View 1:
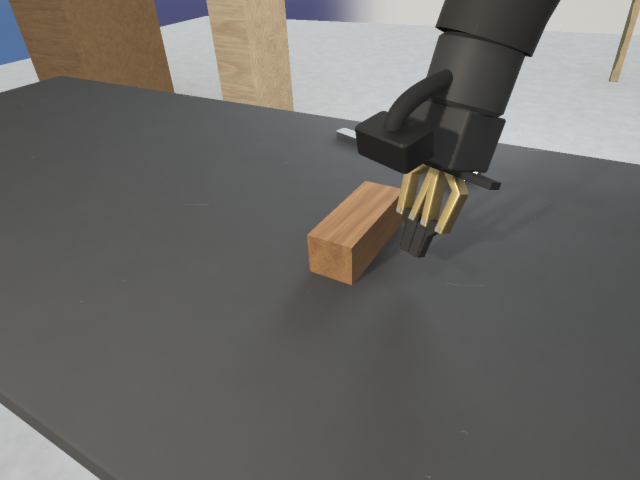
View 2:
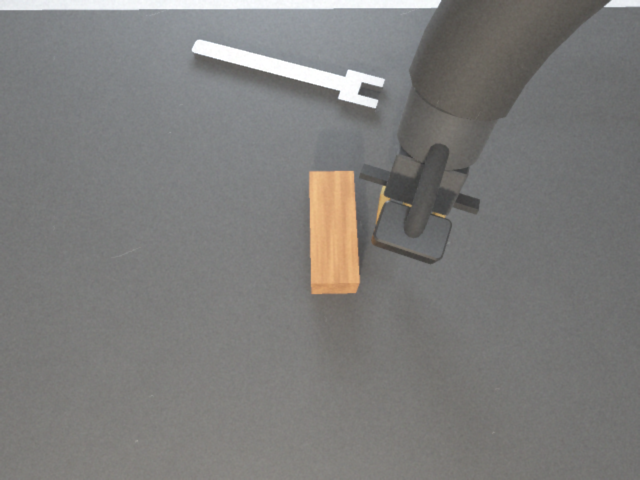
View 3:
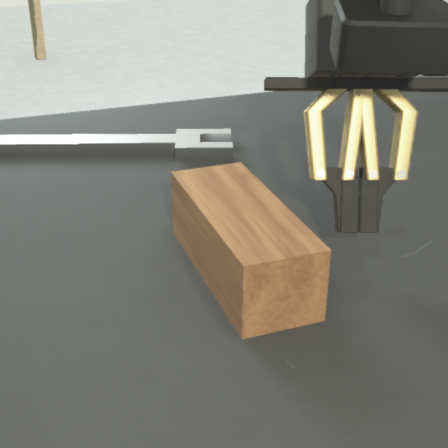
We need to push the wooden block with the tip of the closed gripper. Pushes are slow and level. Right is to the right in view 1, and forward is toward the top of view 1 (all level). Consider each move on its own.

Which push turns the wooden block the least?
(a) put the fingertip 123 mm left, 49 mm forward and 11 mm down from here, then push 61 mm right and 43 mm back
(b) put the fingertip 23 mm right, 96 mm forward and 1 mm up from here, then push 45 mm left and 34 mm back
(b)
